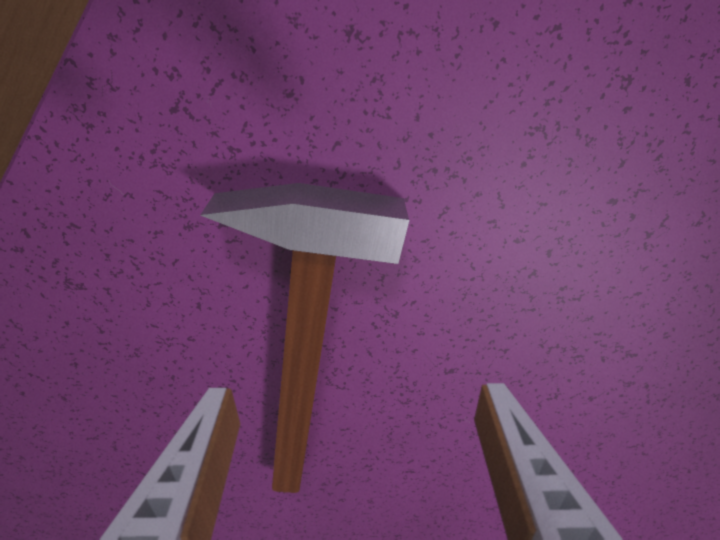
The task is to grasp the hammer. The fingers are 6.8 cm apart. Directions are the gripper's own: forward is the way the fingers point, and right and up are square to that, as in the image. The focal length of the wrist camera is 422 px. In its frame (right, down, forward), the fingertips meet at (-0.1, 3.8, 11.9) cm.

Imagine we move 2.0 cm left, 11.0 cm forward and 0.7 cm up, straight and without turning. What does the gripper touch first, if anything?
The hammer

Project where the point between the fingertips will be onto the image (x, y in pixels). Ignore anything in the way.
(312, 209)

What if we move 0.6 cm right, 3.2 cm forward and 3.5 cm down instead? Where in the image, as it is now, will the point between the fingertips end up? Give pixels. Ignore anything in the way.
(373, 393)

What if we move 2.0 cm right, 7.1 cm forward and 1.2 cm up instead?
(403, 240)
